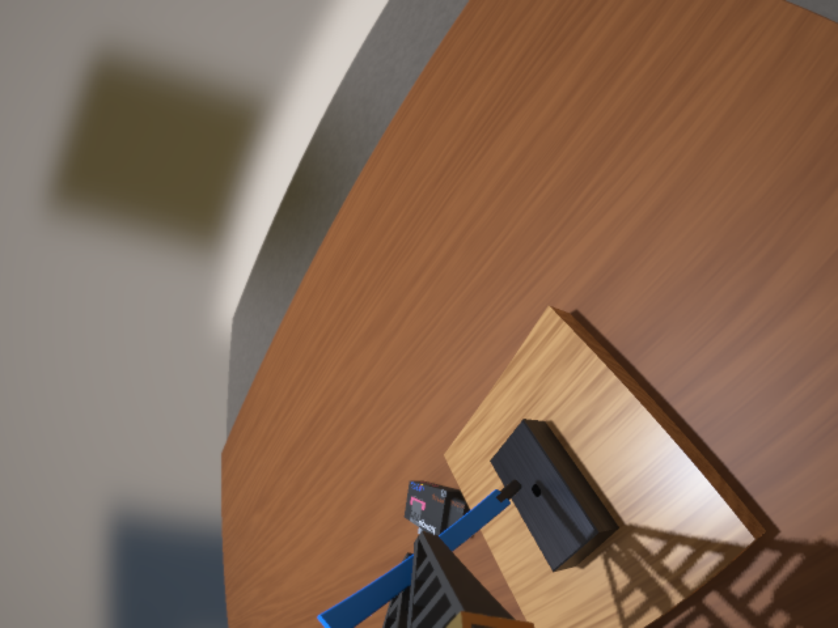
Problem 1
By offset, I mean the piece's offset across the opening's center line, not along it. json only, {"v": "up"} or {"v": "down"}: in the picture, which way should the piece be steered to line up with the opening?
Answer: {"v": "down"}
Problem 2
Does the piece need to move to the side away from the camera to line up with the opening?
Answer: No
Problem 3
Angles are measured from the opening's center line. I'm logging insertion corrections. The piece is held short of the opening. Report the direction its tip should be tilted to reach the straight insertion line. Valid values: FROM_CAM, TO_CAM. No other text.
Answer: TO_CAM
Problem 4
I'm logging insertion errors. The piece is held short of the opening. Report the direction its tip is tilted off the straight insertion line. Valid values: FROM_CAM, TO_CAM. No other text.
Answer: FROM_CAM
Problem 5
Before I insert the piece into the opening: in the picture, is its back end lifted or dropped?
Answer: Dropped
